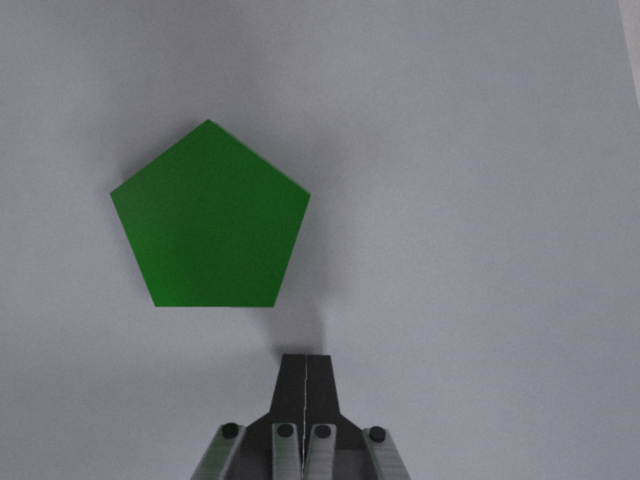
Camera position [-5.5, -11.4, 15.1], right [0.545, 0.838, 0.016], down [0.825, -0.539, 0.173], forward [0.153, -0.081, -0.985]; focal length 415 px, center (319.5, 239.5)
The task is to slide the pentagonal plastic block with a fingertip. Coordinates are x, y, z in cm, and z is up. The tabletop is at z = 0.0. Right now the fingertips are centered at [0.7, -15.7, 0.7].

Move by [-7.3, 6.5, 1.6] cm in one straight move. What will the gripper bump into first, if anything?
Nothing

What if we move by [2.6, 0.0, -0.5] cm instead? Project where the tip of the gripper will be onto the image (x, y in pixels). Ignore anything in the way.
[344, 416]
